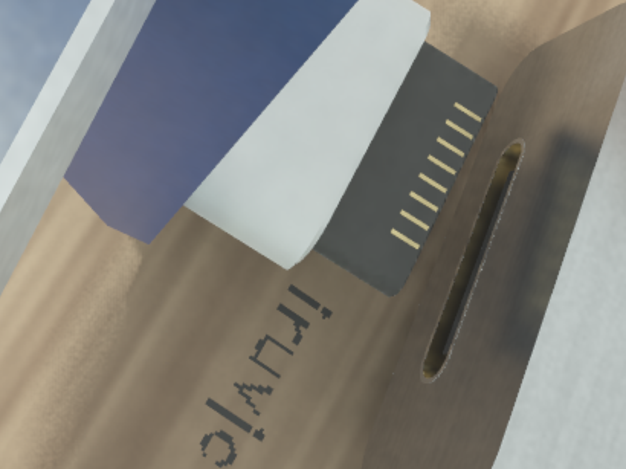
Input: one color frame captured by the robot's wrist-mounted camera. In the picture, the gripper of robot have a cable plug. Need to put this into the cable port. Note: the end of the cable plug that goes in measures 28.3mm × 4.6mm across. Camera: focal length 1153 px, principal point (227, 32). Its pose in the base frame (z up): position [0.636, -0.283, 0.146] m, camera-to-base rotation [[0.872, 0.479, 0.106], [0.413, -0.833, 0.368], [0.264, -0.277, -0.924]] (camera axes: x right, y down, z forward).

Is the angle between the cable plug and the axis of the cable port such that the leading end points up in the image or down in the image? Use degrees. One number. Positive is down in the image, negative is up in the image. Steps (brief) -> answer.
Leading end at (445, 188)
20 mm back along its center line: (296, 94)
If it were straight, that would be at (293, 105)
The difference has a component of 11.4 px up in the image
At about 8.92 px/mm, that's 11.4 / 8.92 = 1.3 mm
Its rear end leans asin(1.3 / 20) = 4° that way, so its leading end points down in the image
So: 4

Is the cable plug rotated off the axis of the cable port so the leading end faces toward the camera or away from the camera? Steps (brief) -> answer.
If it were straight, the cable plug would be seen about 71° from end-on
It's seen about 76° from end-on
Its rear end leans 76 - 71 = 5° away from the camera, so its leading end points toward the camera
So: toward

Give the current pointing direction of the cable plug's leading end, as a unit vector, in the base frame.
[0.99, -0.09, 0.05]

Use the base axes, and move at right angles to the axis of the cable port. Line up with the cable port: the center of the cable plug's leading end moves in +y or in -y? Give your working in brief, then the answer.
Move down in the image ≈ 5.2 mm, along [0.00, -0.95, -0.32]
Move away from the camera ≈ -1.8 mm, along [0.00, 0.32, -0.95]
y: 5.2 × -0.95 + -1.8 × 0.32 = -5.5 mm
So: -y

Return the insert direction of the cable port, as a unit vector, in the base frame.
[1.00, 0.00, 0.00]

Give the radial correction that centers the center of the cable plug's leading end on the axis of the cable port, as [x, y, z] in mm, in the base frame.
[0.0, -5.5, 0.0]

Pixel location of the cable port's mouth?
(473, 256)

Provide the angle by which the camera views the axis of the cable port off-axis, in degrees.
68°

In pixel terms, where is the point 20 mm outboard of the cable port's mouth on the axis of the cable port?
(319, 173)

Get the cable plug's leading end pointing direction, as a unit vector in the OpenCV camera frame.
[0.85, 0.53, 0.02]

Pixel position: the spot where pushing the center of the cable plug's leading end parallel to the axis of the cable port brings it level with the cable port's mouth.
(489, 212)

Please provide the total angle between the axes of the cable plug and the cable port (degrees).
6°
